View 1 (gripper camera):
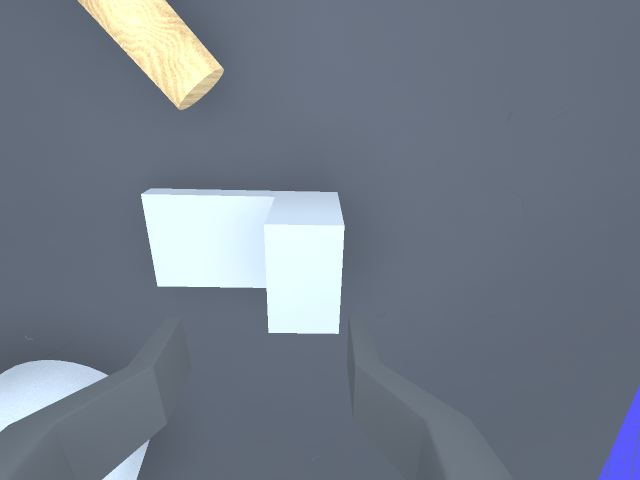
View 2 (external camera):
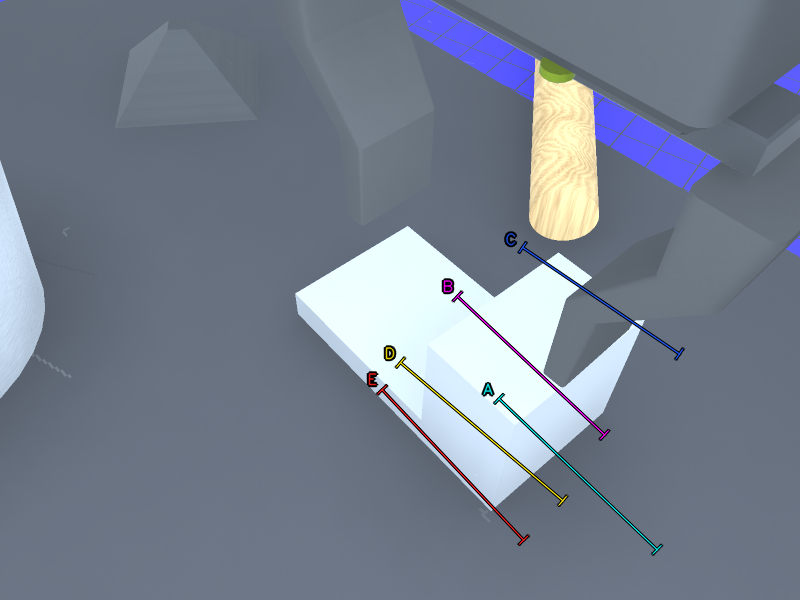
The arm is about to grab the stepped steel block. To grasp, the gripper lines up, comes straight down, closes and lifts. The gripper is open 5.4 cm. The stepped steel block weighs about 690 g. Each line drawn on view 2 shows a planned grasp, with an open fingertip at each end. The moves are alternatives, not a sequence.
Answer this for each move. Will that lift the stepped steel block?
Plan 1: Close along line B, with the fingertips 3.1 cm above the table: Yes
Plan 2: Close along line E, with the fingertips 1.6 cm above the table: Yes
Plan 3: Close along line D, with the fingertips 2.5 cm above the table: Yes
